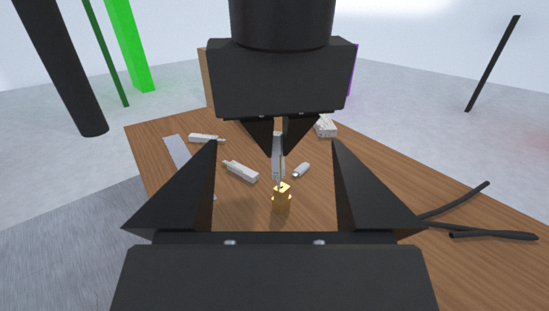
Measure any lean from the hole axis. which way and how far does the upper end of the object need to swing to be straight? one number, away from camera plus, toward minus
-9°
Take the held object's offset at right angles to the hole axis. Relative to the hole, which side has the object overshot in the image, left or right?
Left
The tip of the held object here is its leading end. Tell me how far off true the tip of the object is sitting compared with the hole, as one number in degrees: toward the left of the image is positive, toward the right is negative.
-3°
